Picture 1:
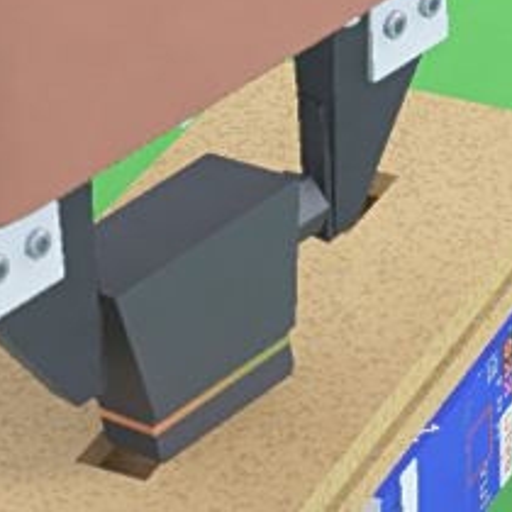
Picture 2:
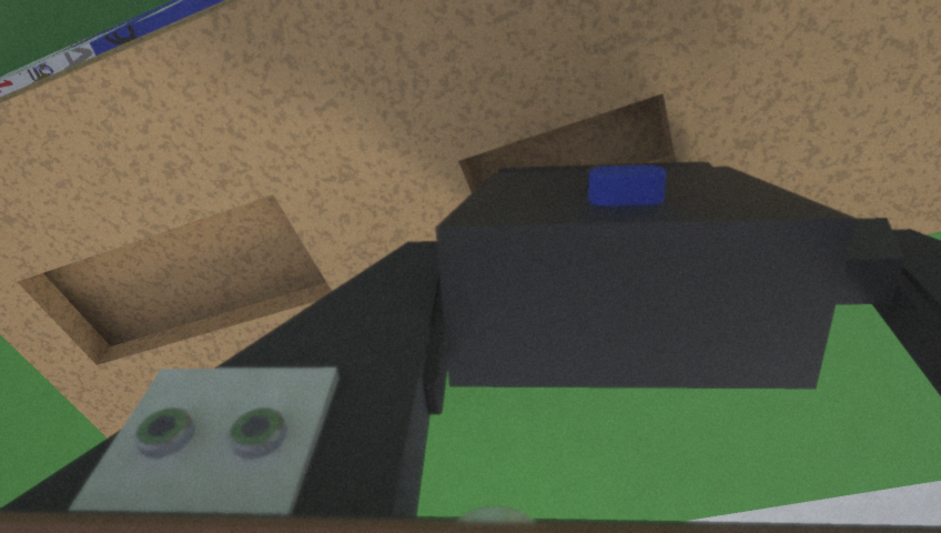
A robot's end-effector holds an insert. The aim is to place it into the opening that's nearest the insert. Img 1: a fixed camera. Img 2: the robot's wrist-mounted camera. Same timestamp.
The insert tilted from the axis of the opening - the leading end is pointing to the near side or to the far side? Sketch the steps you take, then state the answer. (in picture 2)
Leading end at (599, 201)
30 mm back along its center line: (629, 301)
If it were straight, that would be at (640, 335)
The difference has a component of 33.5 px to the near side
At about 7.17 px/mm, that's 33.5 / 7.17 = 4.7 mm
Its tail end leans asin(4.7 / 30) = 9° that way, so its leading end points to the far side
Answer: Far side
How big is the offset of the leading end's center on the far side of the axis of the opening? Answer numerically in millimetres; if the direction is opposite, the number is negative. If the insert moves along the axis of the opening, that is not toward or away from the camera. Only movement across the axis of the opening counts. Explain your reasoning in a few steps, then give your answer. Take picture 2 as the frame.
Picture 2: leading end at (599, 201), opening at (568, 165)
Picture 1: leading end at (202, 409), opening at (157, 418)
Let g be the gap along the axis, d the offset away from picture 2's camera, and s the offset to the right in picture 2
s ≈ 3.0 mm
In picture 2 it looks 6.2 mm out along the axis: 0.44 g + 0.9 d - 0.03 s = 6.2
In picture 1 it looks 0.9 mm out along the axis: 0.82 g - 0.29 d + 0.49 s = 0.9
Solving: g = 1.5 mm, d = 6.2 mm
Answer: 6.2
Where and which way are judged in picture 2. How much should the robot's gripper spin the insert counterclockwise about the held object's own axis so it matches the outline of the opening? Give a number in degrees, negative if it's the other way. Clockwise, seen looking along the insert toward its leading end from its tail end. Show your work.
Across its leading end, its midline runs from (505, 203) to (696, 198)
Matched to the opening, that would run from (509, 227) to (695, 172)
So it's rolled about 16° clockwise
Answer: 16
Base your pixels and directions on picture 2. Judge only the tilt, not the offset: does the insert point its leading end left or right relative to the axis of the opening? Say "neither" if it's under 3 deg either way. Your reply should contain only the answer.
neither
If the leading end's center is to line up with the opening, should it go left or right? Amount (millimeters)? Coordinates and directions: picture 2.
3.0 mm left
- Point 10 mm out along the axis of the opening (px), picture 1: (153, 362)
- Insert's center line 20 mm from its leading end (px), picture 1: (178, 293)
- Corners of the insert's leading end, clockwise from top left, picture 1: (112, 444), (239, 356), (291, 374), (164, 464)
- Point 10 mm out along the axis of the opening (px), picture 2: (575, 198)
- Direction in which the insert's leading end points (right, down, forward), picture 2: [0.09, -0.44, 0.89]
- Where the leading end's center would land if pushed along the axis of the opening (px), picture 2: (597, 196)
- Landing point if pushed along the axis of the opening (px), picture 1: (203, 418)
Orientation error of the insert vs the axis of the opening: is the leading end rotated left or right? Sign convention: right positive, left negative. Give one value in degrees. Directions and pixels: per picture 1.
8
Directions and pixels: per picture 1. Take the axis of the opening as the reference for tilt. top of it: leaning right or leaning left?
left
